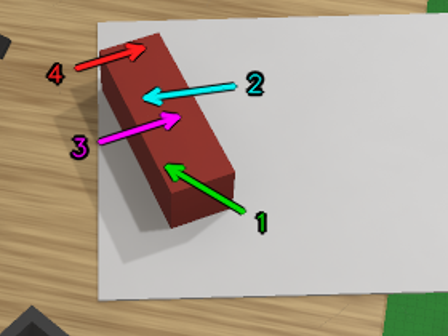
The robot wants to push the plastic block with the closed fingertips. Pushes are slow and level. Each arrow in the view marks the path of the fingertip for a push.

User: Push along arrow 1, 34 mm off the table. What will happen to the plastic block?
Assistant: It slides, and turns clockwise by about 10° (seen from above).
